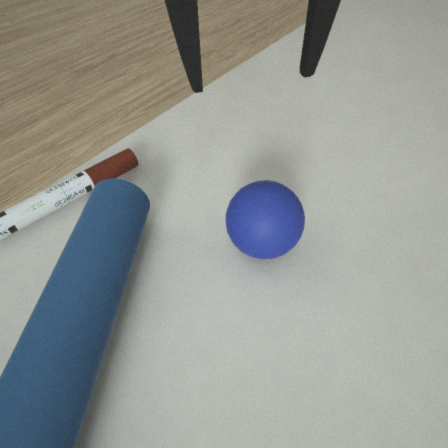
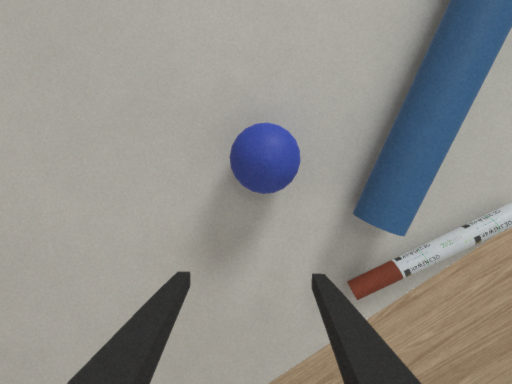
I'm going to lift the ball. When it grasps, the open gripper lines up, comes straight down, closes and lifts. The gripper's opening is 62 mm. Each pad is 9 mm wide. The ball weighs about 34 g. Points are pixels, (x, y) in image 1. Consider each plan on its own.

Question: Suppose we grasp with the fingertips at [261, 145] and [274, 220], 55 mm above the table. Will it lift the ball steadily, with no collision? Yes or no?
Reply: No

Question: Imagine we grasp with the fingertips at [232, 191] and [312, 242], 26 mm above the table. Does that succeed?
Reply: Yes

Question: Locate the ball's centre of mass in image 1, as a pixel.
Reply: [264, 219]
